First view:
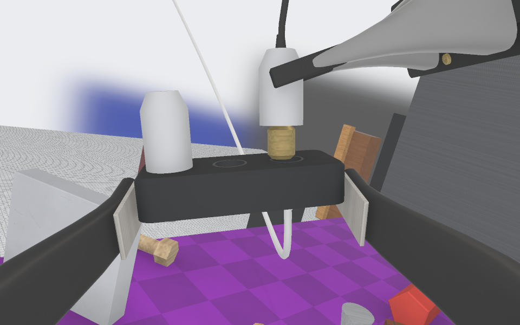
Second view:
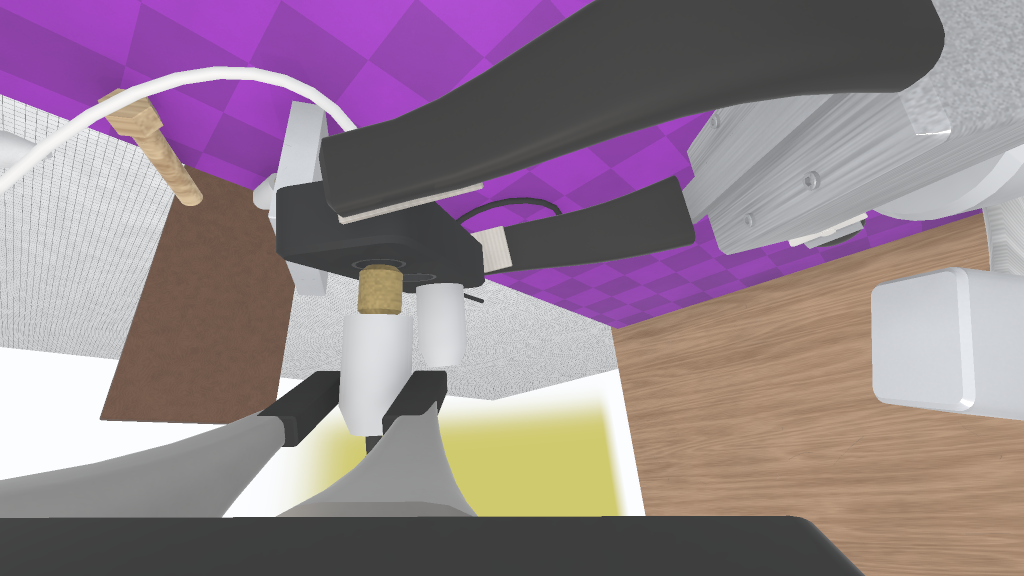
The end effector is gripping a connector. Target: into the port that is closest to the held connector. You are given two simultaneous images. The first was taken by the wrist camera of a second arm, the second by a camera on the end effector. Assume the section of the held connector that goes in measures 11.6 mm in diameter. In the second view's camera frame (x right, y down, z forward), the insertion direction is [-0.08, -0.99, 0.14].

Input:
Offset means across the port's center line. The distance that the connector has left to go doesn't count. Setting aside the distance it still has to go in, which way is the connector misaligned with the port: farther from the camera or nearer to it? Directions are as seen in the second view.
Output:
Farther

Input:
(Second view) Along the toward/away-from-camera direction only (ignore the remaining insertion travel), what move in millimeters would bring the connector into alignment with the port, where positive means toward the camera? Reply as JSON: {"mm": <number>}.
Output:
{"mm": 2.1}

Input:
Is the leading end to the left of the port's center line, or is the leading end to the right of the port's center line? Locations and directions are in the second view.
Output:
Right

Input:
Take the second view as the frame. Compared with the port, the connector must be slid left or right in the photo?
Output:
Left
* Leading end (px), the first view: (281, 158)
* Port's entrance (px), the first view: (286, 159)
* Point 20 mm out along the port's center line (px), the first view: (285, 111)
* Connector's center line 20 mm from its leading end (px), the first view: (281, 110)
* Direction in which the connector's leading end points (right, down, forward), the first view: [0.01, 0.99, 0.14]
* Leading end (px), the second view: (381, 267)
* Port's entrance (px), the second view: (379, 264)
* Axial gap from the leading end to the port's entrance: 0.04 cm
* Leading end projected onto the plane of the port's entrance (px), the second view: (381, 266)
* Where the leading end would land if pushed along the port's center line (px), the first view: (281, 159)

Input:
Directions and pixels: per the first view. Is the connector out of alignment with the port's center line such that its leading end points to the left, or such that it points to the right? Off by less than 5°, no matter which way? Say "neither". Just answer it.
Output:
neither
